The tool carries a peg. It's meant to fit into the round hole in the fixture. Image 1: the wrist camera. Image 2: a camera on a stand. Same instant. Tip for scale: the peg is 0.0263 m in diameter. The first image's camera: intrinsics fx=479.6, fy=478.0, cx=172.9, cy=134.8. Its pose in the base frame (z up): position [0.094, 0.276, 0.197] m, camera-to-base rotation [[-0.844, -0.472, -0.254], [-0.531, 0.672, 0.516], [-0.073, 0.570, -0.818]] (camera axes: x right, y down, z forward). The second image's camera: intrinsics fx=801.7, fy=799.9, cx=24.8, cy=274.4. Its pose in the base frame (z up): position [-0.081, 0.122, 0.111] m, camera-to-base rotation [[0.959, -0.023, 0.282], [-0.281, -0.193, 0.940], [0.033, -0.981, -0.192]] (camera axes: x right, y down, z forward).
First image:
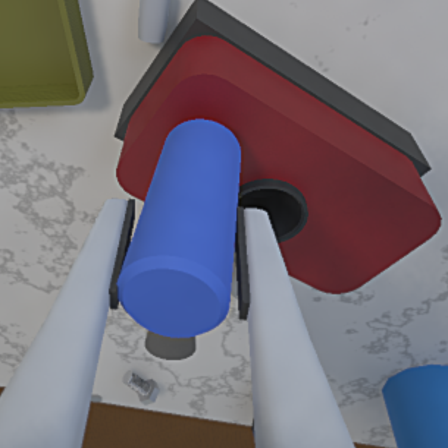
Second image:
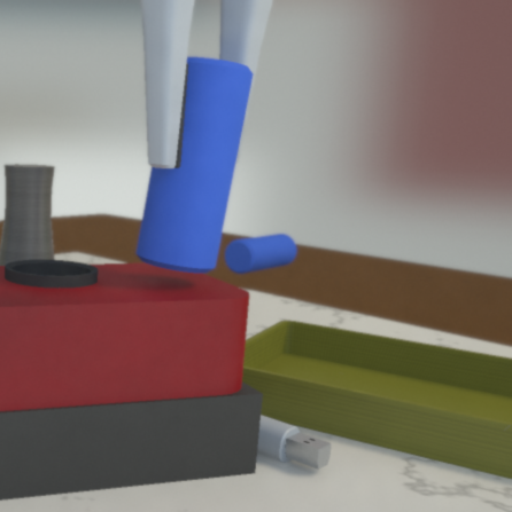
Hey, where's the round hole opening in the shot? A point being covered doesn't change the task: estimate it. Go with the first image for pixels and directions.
[266, 216]
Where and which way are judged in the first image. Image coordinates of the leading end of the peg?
[202, 150]
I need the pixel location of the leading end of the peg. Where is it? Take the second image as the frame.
[174, 265]
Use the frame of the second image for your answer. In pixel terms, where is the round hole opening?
[51, 267]
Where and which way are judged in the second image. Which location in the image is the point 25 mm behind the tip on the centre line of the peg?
[188, 191]
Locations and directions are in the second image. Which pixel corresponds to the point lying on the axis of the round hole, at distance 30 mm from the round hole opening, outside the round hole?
[55, 177]
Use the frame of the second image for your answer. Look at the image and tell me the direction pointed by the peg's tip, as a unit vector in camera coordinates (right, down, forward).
[-0.15, 0.97, 0.18]
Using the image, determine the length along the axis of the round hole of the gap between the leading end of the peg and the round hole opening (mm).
2
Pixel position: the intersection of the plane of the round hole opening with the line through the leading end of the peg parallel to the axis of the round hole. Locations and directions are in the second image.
[173, 272]
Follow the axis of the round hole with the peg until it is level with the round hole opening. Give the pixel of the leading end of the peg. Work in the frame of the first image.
[202, 146]
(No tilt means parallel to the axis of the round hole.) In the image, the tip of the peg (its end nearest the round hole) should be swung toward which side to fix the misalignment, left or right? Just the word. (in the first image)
left
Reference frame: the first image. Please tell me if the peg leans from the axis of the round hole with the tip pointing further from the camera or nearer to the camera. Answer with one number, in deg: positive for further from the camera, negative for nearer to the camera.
5.1
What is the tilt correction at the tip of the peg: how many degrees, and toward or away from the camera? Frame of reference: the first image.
5.1° toward the camera
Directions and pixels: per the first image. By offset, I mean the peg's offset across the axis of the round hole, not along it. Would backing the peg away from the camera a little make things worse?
No
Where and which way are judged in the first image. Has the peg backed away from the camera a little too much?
No
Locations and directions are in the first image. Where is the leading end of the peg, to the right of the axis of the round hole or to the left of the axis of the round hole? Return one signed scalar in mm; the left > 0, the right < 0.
22
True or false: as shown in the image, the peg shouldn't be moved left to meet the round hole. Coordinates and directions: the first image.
True
